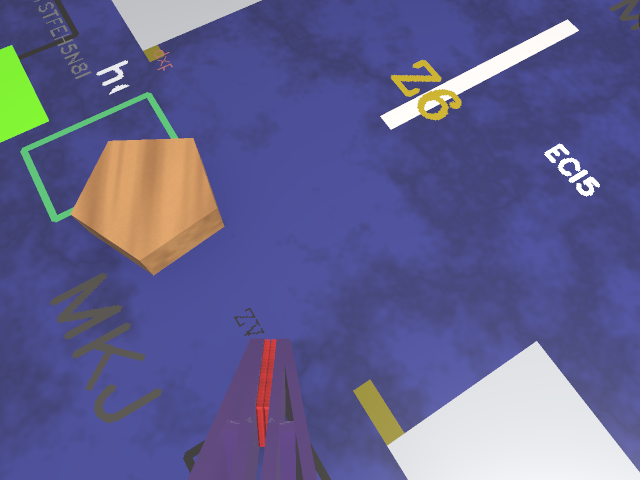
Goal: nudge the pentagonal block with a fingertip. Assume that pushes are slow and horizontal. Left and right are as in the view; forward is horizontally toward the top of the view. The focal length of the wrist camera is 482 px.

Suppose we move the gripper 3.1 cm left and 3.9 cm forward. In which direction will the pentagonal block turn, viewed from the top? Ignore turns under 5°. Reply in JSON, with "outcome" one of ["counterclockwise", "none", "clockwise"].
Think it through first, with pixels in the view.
The push goes from (271, 357) to (168, 219).
In the view, it goes mostly up.
The center of mass is at (152, 200).
The push's line passes through the center of mass.
Pushing up, through the center of mass, slides it with almost no turn.
Answer: {"outcome": "none"}
